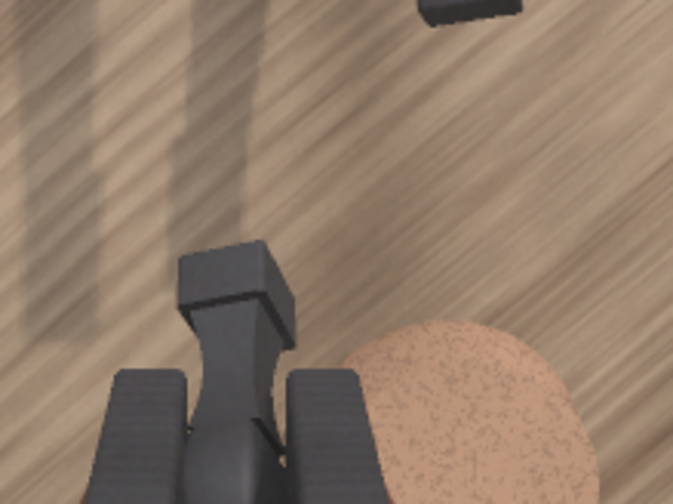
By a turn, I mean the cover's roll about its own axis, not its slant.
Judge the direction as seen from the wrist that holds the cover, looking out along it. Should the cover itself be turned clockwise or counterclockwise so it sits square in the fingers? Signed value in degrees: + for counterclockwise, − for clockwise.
-19
